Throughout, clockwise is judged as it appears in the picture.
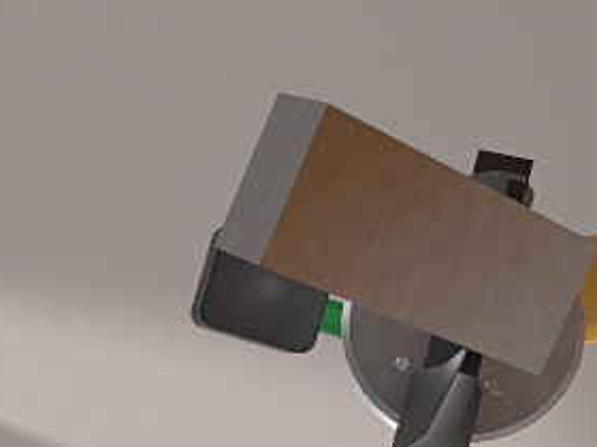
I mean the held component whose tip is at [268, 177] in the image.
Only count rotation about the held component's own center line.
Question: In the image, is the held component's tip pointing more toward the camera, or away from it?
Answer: Toward
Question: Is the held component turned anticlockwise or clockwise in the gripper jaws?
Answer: Clockwise
